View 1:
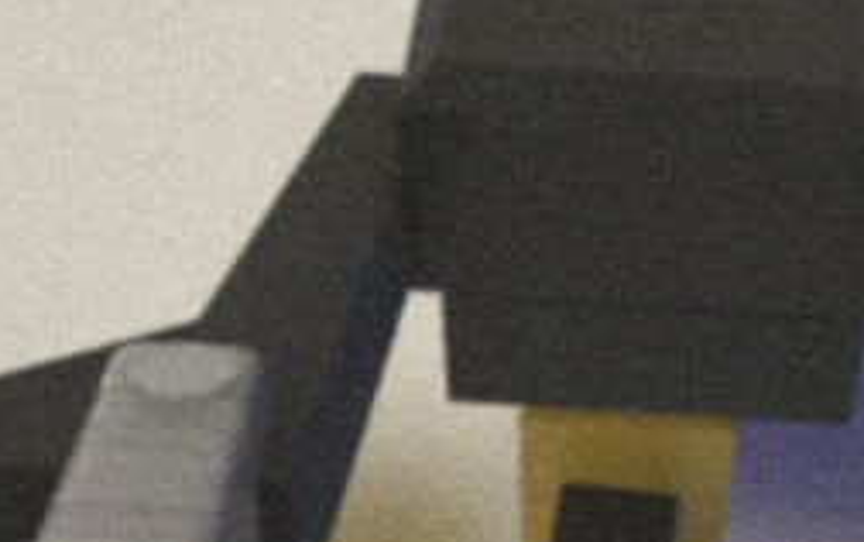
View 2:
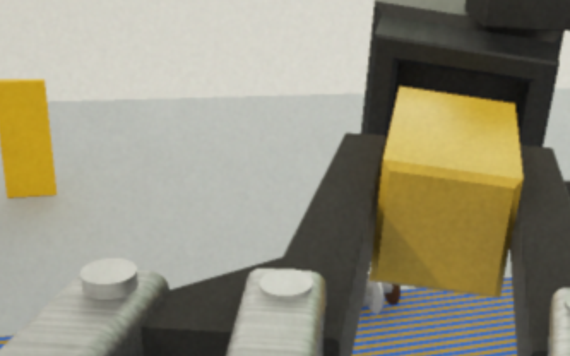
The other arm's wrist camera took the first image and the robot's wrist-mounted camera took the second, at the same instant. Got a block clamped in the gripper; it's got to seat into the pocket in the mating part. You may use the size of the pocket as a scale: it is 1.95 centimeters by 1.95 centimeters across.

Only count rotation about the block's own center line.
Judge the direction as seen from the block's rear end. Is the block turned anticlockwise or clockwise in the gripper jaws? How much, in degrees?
Clockwise, 4 degrees

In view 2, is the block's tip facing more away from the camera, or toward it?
Away

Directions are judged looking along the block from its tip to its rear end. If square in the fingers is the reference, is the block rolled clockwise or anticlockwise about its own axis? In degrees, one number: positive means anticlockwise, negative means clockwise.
+4

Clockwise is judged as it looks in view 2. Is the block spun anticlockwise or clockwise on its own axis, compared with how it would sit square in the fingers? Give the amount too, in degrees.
Clockwise, 4 degrees
